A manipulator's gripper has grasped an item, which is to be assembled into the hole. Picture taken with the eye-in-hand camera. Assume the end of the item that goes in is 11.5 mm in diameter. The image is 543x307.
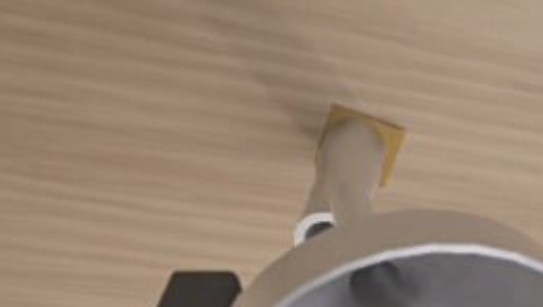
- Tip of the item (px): [349, 200]
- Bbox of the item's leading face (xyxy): [329, 180, 368, 218]
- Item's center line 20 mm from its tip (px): [360, 235]
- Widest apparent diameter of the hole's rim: 49 px
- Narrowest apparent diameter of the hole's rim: 41 px
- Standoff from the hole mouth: 22.2 mm
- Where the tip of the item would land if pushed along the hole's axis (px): [359, 161]
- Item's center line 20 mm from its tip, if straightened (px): [338, 243]
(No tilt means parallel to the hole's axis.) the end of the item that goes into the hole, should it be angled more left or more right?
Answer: right
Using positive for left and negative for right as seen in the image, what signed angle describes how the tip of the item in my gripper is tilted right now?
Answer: 11.4°
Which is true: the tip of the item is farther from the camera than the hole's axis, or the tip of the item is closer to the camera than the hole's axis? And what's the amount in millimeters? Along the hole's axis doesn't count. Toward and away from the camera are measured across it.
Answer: 26.2 mm closer
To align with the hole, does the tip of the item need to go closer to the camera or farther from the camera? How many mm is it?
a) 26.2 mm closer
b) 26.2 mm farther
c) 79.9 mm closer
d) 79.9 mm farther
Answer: b
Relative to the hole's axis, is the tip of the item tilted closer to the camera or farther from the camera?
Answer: Farther
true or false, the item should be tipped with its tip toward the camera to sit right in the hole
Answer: true
